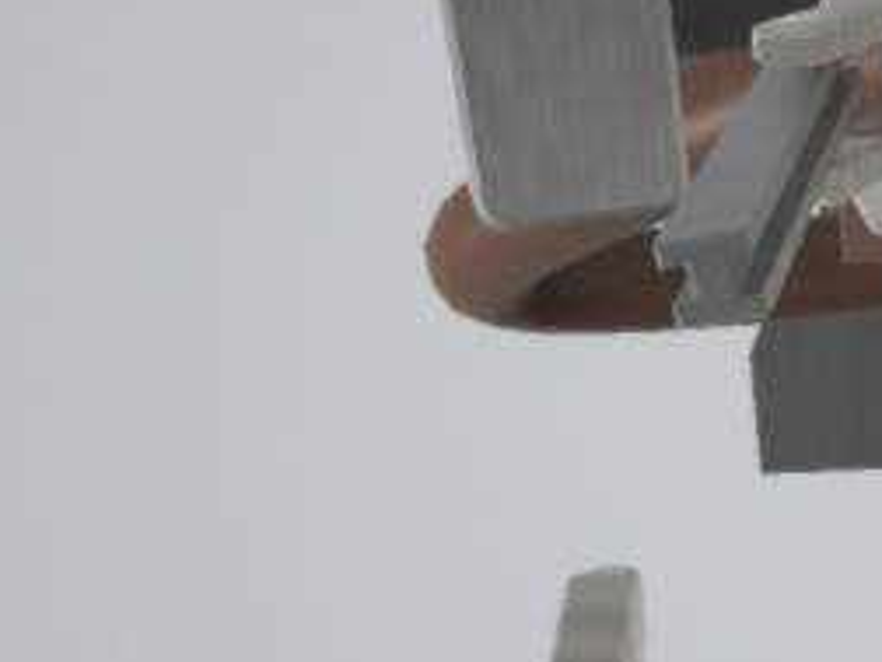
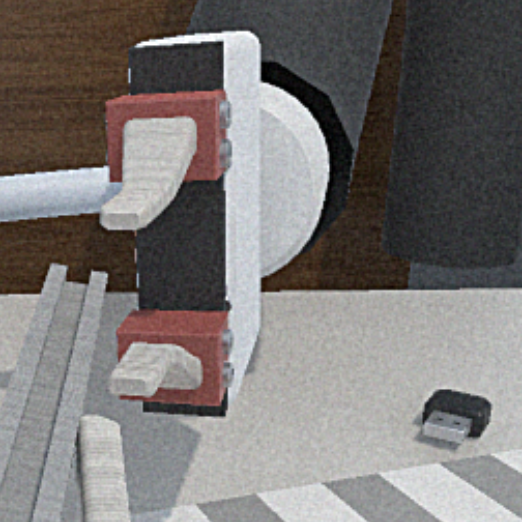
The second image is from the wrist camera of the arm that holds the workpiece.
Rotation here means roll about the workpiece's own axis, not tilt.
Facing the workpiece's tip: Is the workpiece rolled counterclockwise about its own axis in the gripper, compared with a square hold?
Yes
